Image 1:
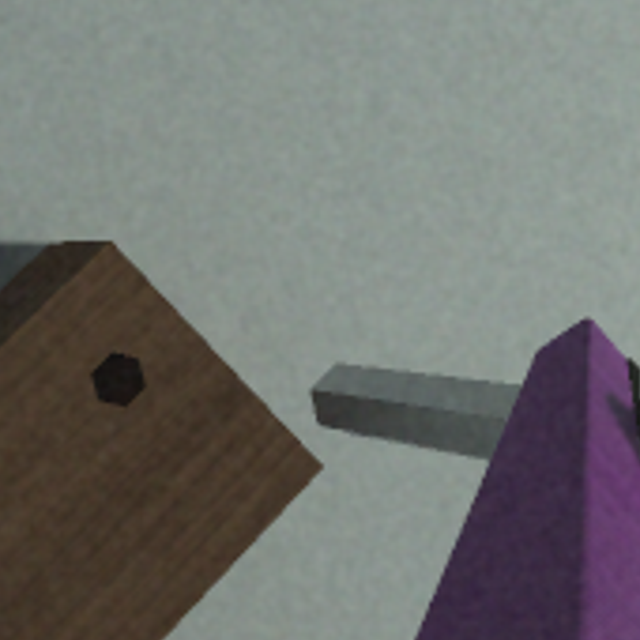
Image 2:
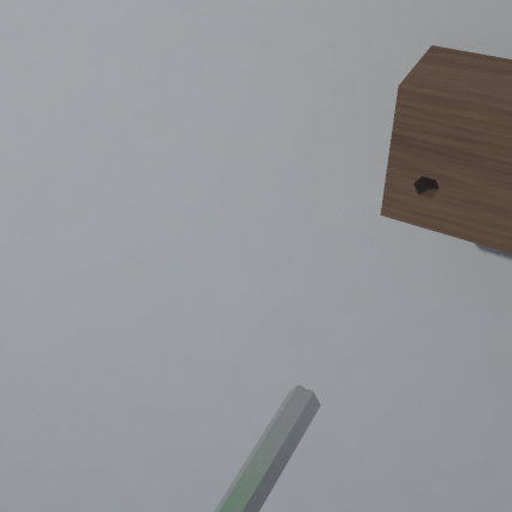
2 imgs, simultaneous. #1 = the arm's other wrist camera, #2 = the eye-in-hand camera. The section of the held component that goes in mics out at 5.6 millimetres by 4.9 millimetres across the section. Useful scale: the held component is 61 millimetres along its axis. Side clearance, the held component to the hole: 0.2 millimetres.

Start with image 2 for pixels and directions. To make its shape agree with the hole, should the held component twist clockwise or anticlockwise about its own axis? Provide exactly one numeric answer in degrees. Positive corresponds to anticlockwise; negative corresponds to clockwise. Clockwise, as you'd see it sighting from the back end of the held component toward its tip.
0
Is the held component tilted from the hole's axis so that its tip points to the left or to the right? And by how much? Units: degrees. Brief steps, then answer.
Tip at (305, 397)
20 mm back along its center line: (251, 486)
If it were straight, that would be at (251, 486)
The difference has a component of 0.0 px to the left
At about 7.03 px/mm, that's 0.0 / 7.03 = 0.0 mm
Its back end leans asin(0.0 / 20) = 0° that way
So: 0 degrees
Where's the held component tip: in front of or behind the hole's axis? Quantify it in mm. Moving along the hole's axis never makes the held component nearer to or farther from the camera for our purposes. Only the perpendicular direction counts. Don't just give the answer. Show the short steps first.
Image 2: tip at (305, 397), hole at (426, 187)
Image 1: tip at (341, 398), hole at (118, 379)
Let g be the gap along the axis, d the offset away from image 2's camera, and s the offset to the right in image 2
s ≈ 1.0 mm
In image 2 it looks 40.2 mm out along the axis: 0.57 g + 0.82 d = 40.2
In image 1 it looks 16.6 mm out along the axis: 0.28 g - 0.6 d - 0.75 s = 16.6
Solving: g = 67.1 mm, d = 2.4 mm
So: 2.4 mm behind
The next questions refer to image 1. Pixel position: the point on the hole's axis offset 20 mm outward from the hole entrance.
(178, 390)
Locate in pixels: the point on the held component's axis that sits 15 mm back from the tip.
(422, 411)
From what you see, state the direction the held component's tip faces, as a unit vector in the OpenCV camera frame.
[-0.51, 0.01, 0.86]
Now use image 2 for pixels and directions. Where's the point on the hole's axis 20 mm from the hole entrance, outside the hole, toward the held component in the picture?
(398, 234)
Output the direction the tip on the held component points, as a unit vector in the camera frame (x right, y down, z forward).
[0.55, -0.47, 0.69]
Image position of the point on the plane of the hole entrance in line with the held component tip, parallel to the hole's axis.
(425, 198)
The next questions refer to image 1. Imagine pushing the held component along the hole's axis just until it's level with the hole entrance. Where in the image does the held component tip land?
(97, 360)
